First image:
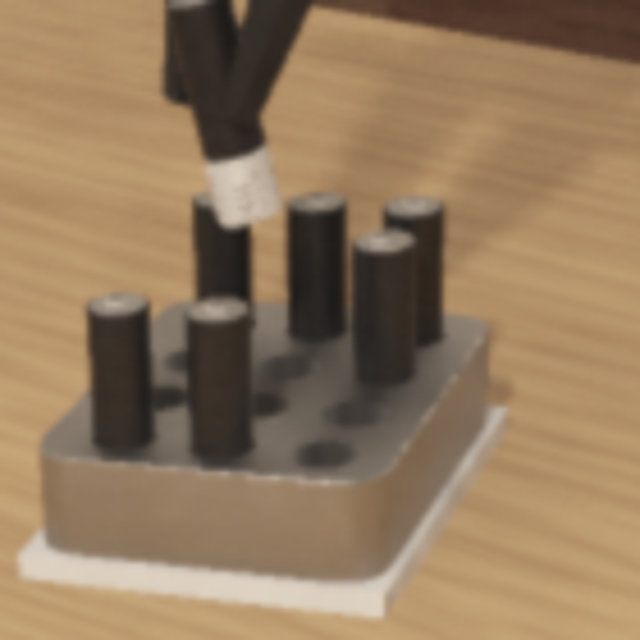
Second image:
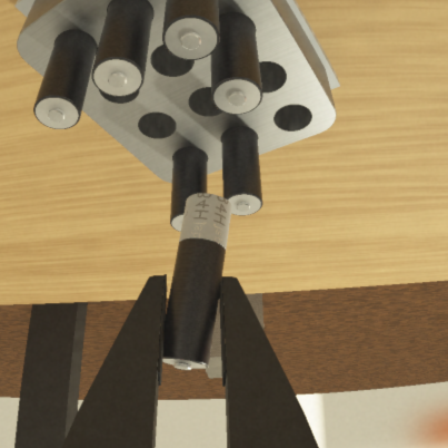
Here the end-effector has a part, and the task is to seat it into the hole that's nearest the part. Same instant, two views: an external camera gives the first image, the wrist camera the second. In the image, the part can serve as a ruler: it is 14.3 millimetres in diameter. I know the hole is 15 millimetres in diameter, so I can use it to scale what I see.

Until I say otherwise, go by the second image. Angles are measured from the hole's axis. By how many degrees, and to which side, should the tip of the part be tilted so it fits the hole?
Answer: 9° to the left
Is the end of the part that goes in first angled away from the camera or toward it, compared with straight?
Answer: toward
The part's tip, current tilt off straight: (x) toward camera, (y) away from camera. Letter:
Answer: x
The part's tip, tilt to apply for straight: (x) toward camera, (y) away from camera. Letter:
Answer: y
